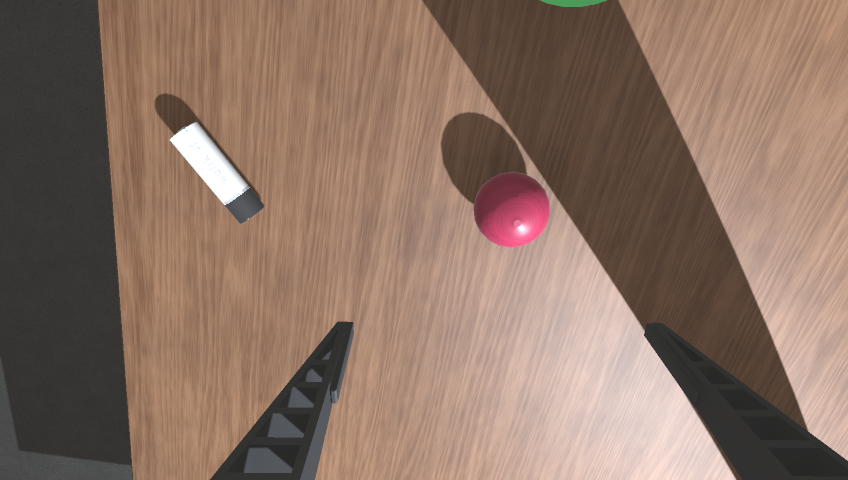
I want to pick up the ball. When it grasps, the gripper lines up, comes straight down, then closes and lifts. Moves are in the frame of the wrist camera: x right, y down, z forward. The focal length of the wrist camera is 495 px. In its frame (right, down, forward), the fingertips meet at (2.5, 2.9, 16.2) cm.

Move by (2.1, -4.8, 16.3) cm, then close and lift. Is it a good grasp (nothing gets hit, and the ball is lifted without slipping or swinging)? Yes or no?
Yes

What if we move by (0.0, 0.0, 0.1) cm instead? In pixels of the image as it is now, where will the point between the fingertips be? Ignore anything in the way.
(498, 327)

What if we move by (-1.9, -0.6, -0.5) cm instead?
(442, 313)

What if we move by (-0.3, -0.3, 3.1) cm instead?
(479, 306)

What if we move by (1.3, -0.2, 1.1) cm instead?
(532, 317)
